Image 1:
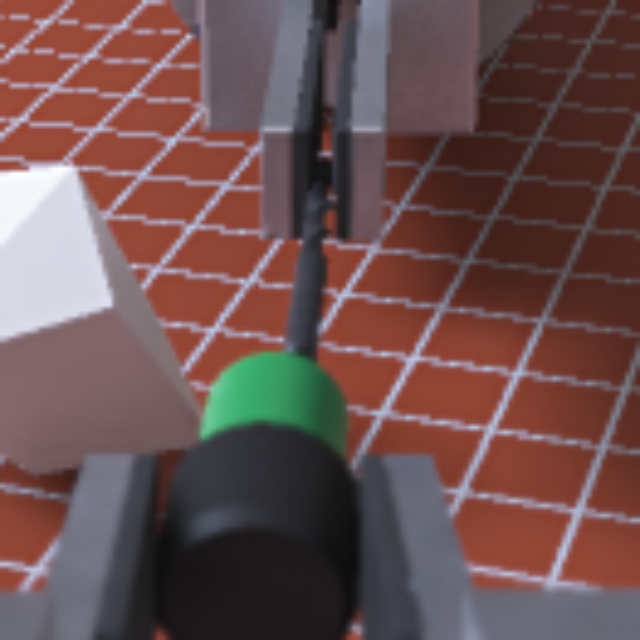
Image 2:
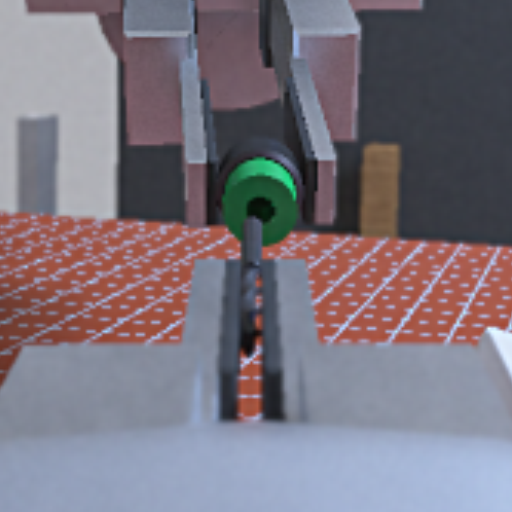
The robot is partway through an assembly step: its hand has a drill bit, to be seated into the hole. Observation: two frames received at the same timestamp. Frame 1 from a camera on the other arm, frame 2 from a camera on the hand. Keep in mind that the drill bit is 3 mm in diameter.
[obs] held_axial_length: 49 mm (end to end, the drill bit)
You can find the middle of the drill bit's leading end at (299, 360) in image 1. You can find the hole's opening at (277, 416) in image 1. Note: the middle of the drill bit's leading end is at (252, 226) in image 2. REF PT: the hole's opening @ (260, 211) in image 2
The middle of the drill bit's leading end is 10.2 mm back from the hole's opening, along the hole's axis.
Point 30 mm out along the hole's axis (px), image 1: (296, 265)
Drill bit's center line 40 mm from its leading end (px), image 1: (321, 199)
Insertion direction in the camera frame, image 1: [-0.05, 0.45, -0.89]
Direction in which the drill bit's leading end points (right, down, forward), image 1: [-0.06, 0.42, -0.90]
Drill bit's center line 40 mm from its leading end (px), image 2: (250, 316)
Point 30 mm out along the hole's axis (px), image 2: (261, 260)
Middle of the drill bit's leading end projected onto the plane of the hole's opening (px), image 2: (252, 211)
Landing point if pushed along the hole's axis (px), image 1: (292, 417)

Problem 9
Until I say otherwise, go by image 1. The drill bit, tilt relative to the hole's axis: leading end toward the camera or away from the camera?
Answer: Toward

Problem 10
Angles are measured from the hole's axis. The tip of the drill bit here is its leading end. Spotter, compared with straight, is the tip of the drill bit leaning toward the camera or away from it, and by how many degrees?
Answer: Toward the camera, 2°
